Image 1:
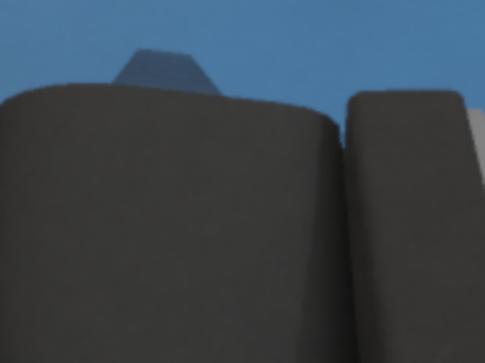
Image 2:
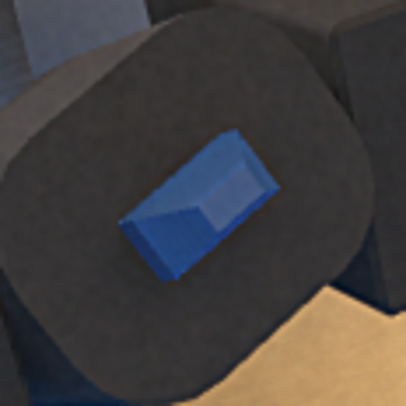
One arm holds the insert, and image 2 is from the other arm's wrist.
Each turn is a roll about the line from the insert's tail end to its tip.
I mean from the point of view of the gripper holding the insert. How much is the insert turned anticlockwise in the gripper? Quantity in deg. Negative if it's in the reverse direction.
-19
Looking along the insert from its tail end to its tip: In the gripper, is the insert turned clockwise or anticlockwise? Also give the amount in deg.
clockwise, 19 degrees
